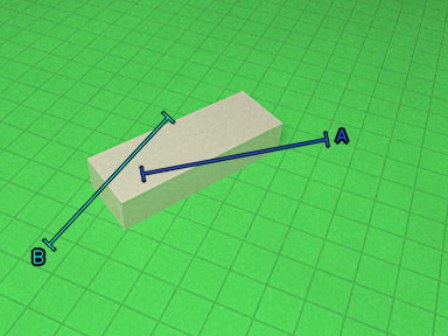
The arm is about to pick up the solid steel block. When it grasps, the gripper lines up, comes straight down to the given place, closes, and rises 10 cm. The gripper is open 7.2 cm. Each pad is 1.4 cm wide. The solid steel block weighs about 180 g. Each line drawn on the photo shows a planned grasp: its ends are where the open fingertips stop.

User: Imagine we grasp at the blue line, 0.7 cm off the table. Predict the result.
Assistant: A finger hits the solid steel block on the way in.
